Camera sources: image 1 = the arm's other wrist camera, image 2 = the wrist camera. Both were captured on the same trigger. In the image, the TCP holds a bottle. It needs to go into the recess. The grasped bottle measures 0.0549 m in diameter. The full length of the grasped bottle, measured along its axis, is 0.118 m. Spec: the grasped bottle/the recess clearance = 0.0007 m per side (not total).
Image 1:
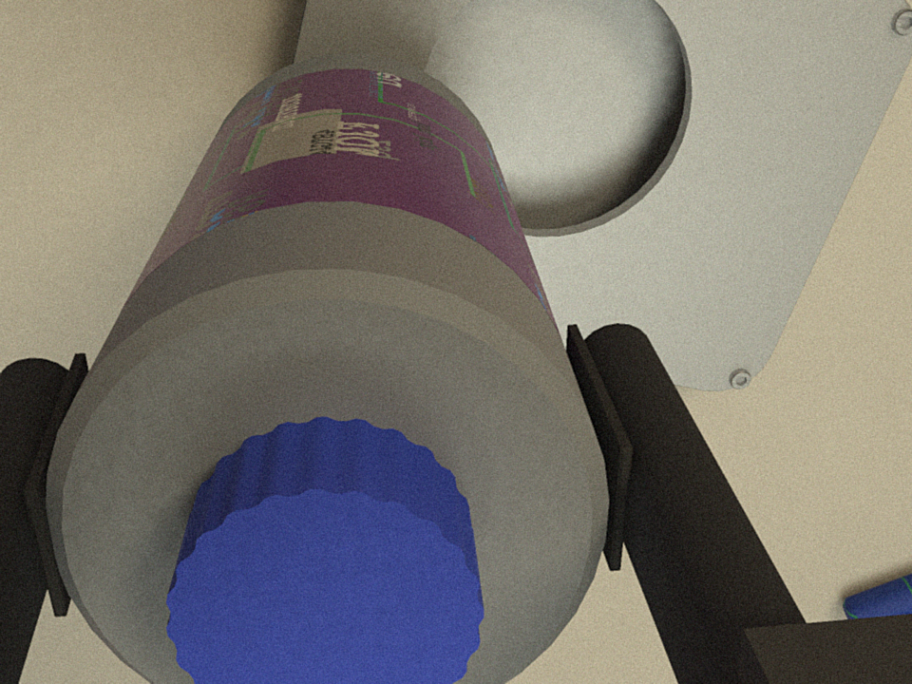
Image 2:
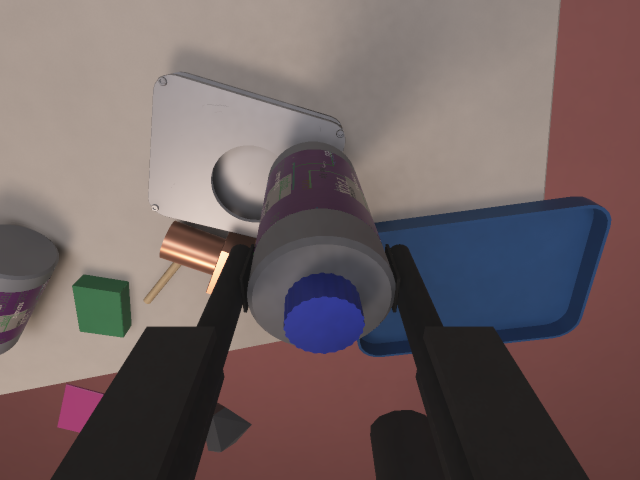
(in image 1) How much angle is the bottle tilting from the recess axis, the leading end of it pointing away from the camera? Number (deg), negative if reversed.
4

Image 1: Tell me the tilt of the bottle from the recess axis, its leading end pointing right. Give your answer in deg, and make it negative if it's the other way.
1

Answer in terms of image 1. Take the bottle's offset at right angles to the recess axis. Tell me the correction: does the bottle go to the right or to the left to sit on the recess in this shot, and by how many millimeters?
To the right, 43 millimeters

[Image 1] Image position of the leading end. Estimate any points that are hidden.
(354, 201)

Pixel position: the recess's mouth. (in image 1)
(556, 108)

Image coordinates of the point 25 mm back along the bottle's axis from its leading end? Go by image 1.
(351, 248)

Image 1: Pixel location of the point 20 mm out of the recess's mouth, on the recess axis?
(576, 139)

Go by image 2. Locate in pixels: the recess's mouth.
(252, 186)

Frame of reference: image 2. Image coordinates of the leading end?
(312, 184)

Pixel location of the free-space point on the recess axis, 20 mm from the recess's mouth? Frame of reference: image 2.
(247, 197)

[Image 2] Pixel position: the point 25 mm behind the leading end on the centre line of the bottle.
(313, 202)

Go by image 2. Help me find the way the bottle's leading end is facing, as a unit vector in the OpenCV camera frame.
[-0.05, -0.54, 0.84]

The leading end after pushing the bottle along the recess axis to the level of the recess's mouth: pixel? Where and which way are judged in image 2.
(312, 172)

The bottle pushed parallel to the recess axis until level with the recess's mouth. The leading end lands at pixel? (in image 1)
(352, 161)
